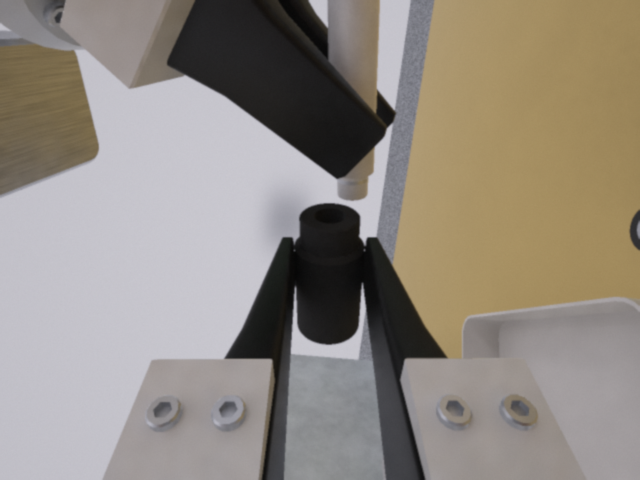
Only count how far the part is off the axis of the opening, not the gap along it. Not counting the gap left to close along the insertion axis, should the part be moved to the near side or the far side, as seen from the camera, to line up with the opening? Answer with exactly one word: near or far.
near
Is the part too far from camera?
Yes
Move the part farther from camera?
No
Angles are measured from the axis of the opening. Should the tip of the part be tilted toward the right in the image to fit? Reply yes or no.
no
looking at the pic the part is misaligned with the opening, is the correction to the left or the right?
to the left
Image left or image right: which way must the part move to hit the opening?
Image left
